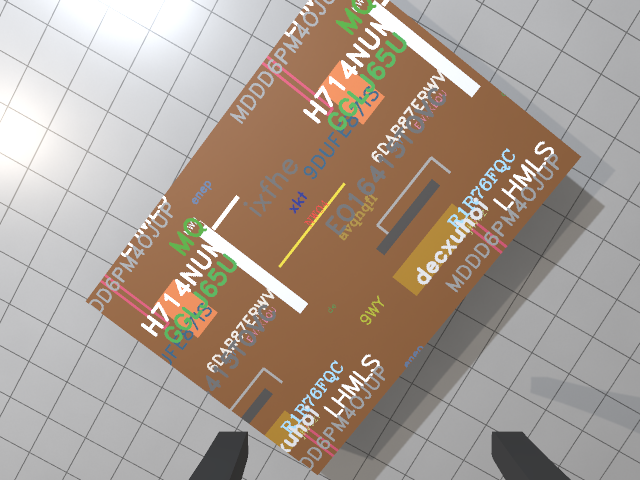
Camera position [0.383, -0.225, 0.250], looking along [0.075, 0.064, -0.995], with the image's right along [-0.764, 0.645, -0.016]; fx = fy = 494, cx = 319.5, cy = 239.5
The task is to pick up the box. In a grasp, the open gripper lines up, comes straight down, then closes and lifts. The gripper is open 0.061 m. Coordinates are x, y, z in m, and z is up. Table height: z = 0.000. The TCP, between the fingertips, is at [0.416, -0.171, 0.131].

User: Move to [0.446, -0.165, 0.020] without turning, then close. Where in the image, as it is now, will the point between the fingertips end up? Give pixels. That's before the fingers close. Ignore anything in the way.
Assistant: [308, 373]

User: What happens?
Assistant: A finger hits the box on the way in.
